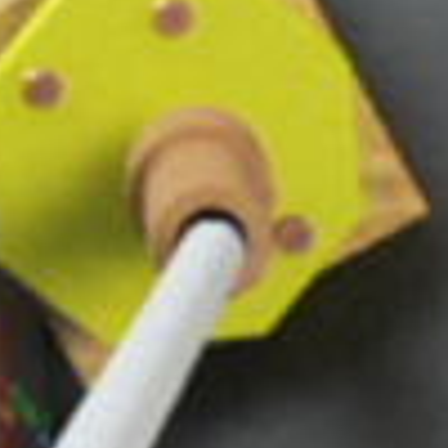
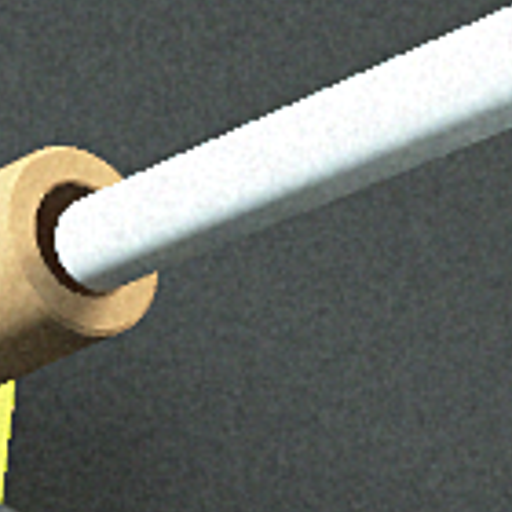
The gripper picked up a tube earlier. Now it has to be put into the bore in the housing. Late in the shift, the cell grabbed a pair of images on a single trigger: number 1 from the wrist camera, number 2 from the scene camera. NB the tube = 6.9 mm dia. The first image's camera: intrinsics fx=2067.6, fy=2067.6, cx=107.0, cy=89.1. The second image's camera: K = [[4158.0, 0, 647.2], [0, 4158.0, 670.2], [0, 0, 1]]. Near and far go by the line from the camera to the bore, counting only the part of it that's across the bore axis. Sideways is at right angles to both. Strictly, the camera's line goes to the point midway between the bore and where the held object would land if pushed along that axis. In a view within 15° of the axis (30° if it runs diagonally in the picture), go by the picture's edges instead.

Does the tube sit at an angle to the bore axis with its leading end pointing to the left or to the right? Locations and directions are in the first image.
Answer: Right

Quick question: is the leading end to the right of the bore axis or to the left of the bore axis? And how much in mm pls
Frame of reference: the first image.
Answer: Right, 0.3 mm

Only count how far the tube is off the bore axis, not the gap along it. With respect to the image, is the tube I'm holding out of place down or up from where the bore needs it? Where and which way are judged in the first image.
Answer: down

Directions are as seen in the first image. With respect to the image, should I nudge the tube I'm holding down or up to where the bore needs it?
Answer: up

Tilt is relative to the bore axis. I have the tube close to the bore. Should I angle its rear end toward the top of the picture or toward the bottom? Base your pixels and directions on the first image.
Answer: Top
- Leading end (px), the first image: (213, 252)
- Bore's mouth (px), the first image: (211, 243)
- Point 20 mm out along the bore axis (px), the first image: (220, 292)
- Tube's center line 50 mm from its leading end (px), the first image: (127, 406)
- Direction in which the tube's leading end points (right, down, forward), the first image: [0.21, -0.20, 0.96]
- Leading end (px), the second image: (98, 244)
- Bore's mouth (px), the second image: (84, 239)
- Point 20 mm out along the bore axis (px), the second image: (263, 153)
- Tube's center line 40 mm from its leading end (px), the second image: (396, 116)
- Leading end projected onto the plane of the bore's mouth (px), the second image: (91, 248)
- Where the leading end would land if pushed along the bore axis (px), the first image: (213, 250)

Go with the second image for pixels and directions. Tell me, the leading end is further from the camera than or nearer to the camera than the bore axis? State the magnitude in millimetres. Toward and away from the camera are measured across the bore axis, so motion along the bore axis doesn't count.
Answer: Further, 0.2 mm
